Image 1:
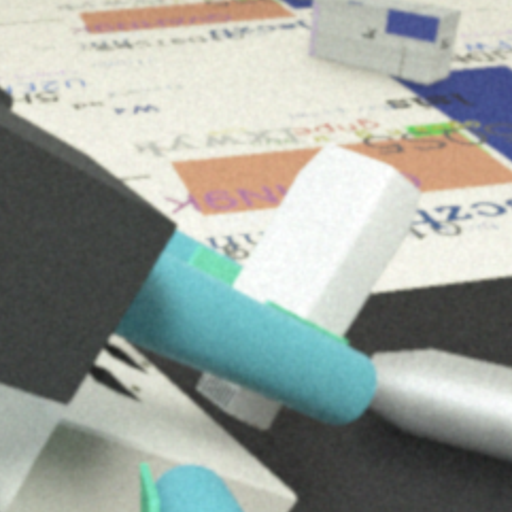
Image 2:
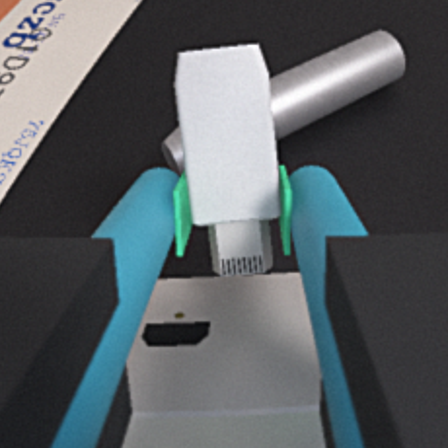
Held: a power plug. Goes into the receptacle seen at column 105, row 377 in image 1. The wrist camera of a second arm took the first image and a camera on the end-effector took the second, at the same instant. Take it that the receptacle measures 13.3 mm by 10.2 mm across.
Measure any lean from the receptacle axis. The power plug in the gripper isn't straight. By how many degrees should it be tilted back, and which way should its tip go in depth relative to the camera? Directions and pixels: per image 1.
2°, tip away from the camera
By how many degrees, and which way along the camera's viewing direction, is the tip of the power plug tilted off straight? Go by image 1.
2° toward the camera
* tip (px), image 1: [227, 407]
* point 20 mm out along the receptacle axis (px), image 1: [162, 280]
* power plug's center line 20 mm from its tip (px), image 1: [287, 309]
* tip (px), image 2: [243, 267]
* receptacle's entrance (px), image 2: [175, 333]
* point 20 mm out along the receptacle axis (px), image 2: [164, 236]
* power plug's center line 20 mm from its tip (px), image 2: [233, 177]
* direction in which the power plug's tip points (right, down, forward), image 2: [0.10, 0.97, 0.20]
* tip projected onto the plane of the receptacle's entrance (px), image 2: [245, 296]
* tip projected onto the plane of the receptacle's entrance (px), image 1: [207, 438]
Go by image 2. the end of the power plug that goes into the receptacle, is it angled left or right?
right
